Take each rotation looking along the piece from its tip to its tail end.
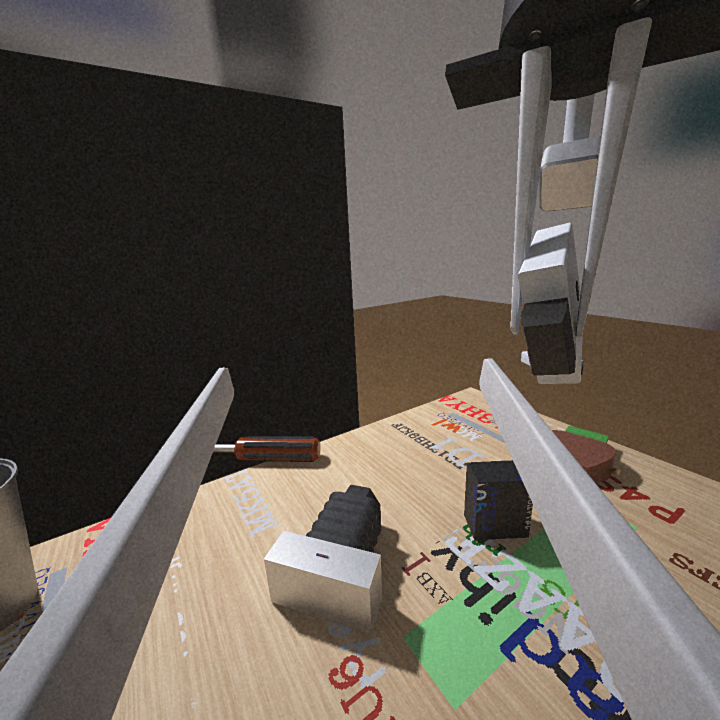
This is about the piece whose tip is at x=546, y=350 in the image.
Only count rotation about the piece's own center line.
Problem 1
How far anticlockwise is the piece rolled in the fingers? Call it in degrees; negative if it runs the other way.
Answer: 12.3
